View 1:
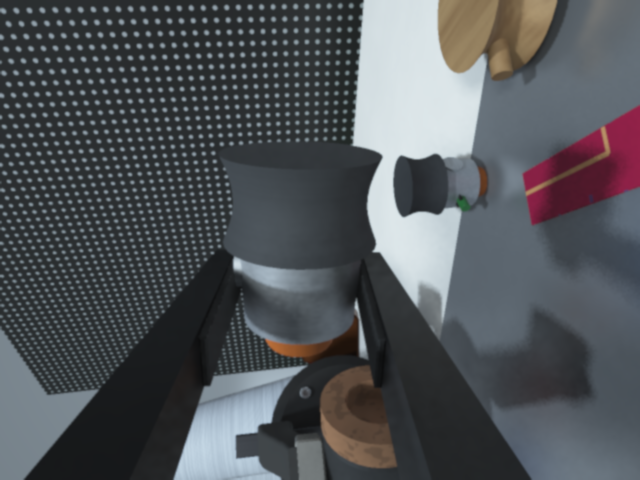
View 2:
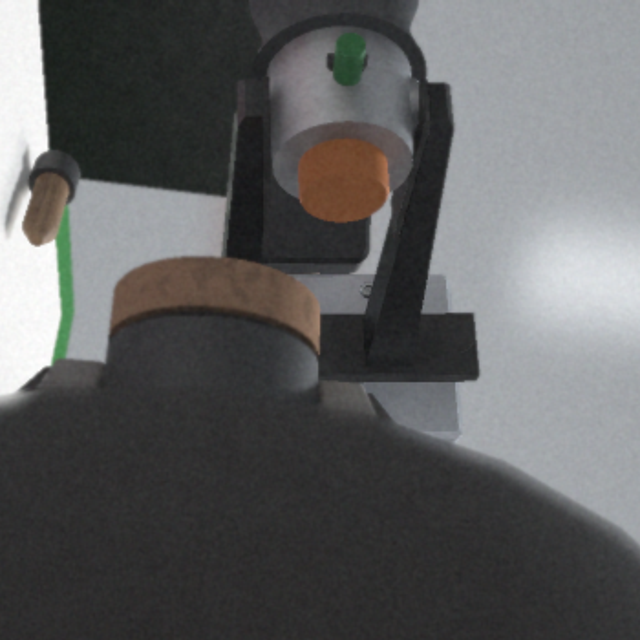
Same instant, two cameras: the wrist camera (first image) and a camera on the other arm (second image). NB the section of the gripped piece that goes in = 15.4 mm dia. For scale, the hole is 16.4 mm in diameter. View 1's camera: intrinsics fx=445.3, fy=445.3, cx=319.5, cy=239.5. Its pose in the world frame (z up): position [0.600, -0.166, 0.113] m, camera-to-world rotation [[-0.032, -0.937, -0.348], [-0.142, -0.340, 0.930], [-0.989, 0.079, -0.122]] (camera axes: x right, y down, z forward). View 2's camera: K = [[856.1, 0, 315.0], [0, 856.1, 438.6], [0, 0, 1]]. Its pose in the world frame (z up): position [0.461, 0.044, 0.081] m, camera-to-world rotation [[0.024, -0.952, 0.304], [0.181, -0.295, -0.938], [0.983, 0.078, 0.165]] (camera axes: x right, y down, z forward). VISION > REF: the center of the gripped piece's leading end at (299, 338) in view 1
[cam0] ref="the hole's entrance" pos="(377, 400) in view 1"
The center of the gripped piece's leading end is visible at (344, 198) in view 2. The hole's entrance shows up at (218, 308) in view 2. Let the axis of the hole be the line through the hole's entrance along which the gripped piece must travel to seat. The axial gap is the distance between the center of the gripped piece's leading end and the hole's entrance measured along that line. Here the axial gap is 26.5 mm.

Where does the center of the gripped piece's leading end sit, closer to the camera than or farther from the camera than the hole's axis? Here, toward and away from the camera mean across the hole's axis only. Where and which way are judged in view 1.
Closer
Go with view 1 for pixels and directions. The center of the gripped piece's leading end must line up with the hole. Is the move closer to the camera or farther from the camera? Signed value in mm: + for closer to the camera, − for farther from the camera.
-10.2
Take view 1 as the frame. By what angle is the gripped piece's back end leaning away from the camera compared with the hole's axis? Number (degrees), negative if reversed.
0
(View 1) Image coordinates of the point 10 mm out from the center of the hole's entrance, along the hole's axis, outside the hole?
(377, 369)
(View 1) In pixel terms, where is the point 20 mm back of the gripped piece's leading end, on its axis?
(300, 256)
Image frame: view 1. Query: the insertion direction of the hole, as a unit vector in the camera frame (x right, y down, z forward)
[0.04, 0.94, 0.35]
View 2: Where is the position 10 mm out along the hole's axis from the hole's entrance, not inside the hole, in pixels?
(222, 248)
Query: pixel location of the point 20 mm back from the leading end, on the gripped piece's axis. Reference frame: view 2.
(339, 100)
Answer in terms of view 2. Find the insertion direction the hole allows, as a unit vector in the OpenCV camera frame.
[-0.04, 0.95, -0.31]
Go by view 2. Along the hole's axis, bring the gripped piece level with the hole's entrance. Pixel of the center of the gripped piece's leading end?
(340, 341)
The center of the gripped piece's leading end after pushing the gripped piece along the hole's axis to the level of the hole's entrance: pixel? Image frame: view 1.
(305, 429)
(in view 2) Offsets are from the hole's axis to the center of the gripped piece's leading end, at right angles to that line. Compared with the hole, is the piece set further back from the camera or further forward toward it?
Further back
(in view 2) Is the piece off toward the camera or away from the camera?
away from the camera
